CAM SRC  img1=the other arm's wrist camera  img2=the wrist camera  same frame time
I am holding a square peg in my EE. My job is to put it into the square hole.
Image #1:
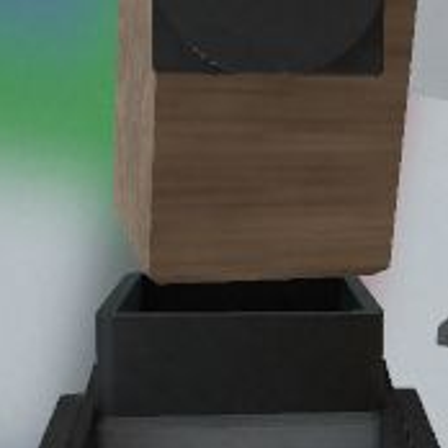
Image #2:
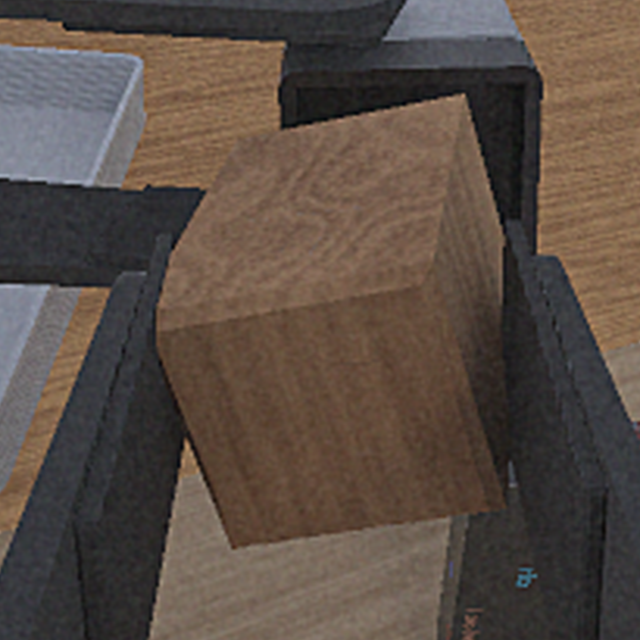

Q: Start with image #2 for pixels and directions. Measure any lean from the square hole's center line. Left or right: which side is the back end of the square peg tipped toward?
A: Left

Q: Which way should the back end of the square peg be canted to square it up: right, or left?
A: It should be canted right.

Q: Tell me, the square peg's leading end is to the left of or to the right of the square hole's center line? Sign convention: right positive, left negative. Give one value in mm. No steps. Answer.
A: -3.6

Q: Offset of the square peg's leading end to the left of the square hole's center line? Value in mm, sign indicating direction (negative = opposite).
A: 3.6

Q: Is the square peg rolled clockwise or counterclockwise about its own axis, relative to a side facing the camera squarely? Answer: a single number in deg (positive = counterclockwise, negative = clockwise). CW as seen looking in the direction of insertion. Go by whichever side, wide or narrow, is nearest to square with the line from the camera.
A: 29.3

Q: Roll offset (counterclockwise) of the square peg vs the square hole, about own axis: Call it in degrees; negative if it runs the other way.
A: 15.0

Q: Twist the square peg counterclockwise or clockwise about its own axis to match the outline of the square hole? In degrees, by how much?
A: clockwise, 15.0°

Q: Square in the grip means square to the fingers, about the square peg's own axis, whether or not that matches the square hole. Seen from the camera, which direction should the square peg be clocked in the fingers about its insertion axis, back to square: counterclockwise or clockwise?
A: clockwise

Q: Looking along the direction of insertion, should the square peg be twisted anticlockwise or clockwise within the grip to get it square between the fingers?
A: clockwise

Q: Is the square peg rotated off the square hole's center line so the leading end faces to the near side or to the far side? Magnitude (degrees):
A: near side, 2.2°

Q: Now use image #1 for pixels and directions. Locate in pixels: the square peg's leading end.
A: x=242, y=245

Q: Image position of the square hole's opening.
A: x=241, y=290

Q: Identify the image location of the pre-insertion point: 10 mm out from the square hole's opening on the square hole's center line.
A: x=241, y=204

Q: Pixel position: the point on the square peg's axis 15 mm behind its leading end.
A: x=250, y=112

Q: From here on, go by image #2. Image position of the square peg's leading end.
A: x=382, y=213

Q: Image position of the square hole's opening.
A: x=412, y=189

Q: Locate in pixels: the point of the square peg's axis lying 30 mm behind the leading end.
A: x=333, y=388

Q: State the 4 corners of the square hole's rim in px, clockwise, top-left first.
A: x=296, y=87, x=525, y=82, x=519, y=283, x=302, y=293

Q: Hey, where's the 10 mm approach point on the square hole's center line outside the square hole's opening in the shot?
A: x=418, y=230

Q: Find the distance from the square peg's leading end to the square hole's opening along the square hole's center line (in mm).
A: 5.8 mm

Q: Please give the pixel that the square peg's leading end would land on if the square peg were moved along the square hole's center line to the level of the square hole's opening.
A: x=380, y=191

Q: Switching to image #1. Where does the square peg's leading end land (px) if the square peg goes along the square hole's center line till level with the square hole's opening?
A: x=242, y=296

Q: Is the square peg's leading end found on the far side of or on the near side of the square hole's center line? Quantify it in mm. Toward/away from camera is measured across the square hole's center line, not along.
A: near side, 3.6 mm

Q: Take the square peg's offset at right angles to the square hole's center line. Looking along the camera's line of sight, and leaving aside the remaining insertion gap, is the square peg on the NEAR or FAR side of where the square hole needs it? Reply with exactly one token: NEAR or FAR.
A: NEAR
